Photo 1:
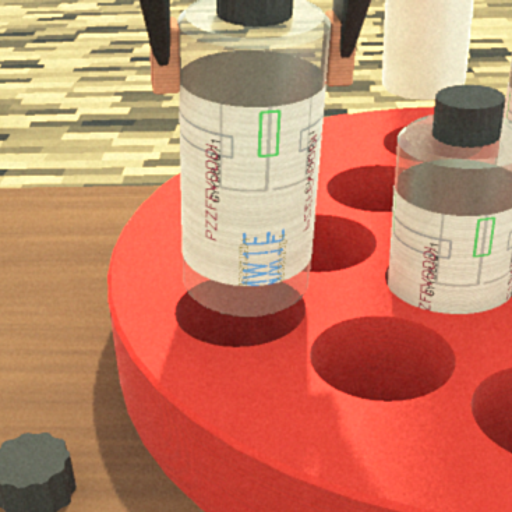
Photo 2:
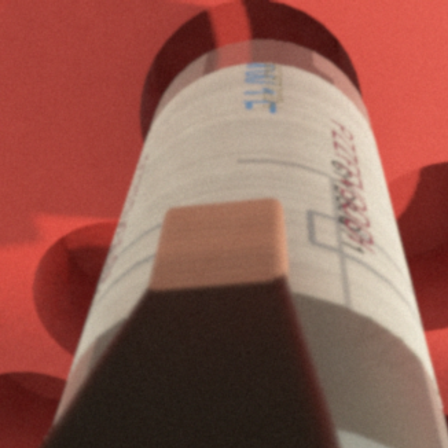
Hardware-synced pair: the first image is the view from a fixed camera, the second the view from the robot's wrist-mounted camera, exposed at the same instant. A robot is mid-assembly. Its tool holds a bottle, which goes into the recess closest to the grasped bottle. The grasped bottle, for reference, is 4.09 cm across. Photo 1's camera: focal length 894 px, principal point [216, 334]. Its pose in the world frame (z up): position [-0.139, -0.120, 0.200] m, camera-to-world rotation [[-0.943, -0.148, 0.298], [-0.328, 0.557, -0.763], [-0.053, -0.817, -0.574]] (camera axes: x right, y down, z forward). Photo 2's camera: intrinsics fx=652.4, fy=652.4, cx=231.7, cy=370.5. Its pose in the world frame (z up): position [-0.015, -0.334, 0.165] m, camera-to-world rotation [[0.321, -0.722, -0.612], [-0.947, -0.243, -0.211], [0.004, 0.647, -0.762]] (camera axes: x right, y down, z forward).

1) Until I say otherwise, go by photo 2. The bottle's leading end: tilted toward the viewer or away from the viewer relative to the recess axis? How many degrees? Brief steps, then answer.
Leading end at [260, 153]
10 mm back along its center line: [259, 179]
If it were straight, that would be at [262, 175]
The difference has a component of 2.9 px away from the viewer
At about 5.42 px/mm, that's 2.9 / 5.42 = 0.5 mm
Its back end leans asin(0.5 / 10) = 3° that way, so its leading end points toward the viewer
=> toward, 3°

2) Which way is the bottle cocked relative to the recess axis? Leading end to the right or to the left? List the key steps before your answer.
Leading end at [260, 153]
10 mm back along its center line: [259, 179]
If it were straight, that would be at [262, 175]
The difference has a component of 3.3 px to the left
At about 5.71 px/mm, that's 3.3 / 5.71 = 0.6 mm
Its back end leans asin(0.6 / 10) = 3° that way, so its leading end points to the right
=> right

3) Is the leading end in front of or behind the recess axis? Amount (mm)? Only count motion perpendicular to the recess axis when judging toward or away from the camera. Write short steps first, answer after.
Photo 2: leading end at [260, 153], recess at [251, 124]
Photo 1: leading end at [245, 282], recess at [240, 308]
Let g be the gap along the axis, d the offset away from photo 2's camera, and s the offset to the right in photo 2
s ≈ 1.3 mm
In photo 2 it looks 5.2 mm out along the axis: 0.34 g + 0.94 d - 0.01 s = 5.2
In photo 1 it looks 8.3 mm out along the axis: 0.83 g + 0.05 d + 0.55 s = 8.3
Solving: g = 9.0 mm, d = 2.3 mm
=> behind, 2.3 mm

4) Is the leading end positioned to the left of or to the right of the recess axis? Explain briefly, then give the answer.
Leading end at [260, 153], recess at [251, 124]
Gap along the axis ≈ 8.9 mm
Pushed straight in, it lands at [258, 135]
Its miss has a component of 6.7 px to the right
Scale that way ≈ 5.1 px/mm
Offset = 6.7 / 5.1 = 1.3 mm
=> right

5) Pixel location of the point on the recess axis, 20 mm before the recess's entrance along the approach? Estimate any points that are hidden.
[254, 166]

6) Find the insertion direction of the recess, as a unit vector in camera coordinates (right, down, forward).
[0.00, -0.65, 0.76]

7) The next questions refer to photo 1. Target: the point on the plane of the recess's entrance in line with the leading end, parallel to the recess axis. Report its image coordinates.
[246, 305]
